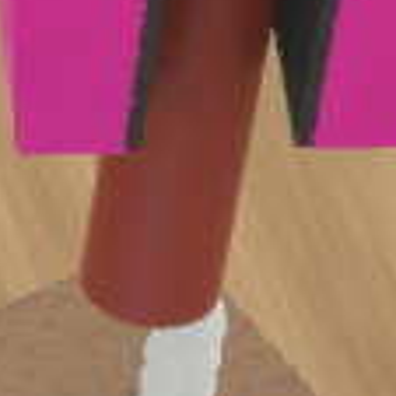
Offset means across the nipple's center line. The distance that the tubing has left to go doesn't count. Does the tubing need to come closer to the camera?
No.
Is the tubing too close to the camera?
Yes.
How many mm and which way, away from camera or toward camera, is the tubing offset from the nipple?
1.0 mm toward the camera.
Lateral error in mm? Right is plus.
-3.8 mm
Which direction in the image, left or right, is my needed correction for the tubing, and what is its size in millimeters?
Right, 3.8 mm
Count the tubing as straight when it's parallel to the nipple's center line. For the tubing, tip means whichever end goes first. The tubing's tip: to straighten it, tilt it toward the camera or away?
Away, by 10°.
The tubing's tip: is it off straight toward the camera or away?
Toward, by 10°.
